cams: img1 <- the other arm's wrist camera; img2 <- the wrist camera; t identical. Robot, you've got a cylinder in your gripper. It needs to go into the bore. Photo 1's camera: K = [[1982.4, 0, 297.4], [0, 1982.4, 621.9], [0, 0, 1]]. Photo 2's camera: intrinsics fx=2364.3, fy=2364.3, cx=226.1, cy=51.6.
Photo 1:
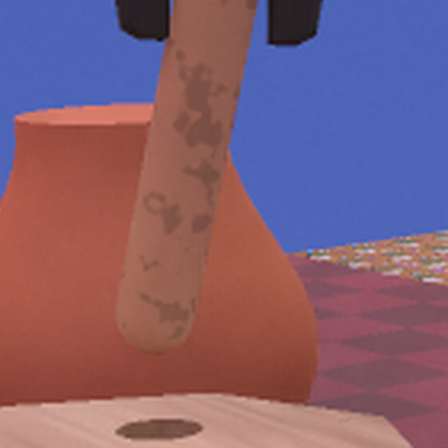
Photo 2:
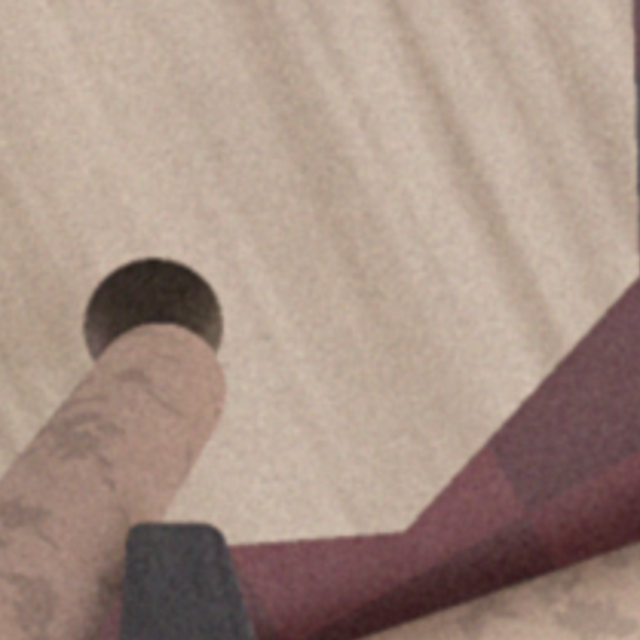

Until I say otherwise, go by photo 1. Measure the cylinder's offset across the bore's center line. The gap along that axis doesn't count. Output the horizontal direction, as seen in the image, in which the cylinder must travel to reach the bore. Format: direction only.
right
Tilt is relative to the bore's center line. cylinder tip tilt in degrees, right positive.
-14
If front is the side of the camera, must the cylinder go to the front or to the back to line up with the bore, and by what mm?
To the front, 1.0 mm.
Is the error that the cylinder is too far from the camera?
Yes
